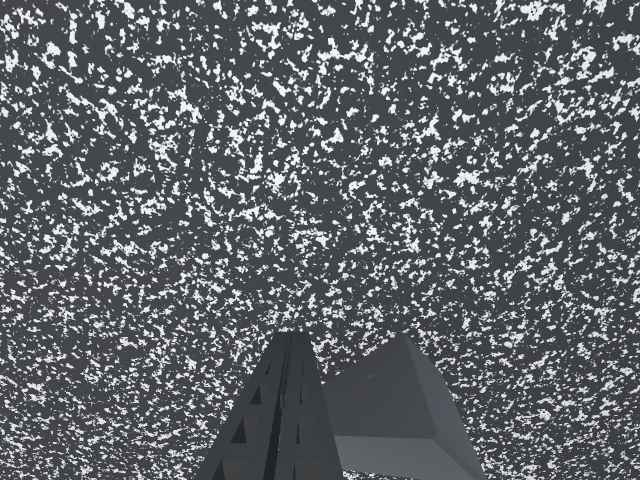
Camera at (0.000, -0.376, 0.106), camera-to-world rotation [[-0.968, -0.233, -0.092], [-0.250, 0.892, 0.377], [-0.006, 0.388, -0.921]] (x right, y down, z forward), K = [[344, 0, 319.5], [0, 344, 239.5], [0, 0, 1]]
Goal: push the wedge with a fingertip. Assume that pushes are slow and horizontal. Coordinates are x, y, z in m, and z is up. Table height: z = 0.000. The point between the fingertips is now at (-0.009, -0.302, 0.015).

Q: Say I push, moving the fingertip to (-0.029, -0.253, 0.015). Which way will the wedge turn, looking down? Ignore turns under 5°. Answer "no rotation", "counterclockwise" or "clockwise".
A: counterclockwise

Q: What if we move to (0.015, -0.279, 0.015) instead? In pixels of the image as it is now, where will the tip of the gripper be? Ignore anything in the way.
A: (210, 376)

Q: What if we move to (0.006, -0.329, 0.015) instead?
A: (262, 255)
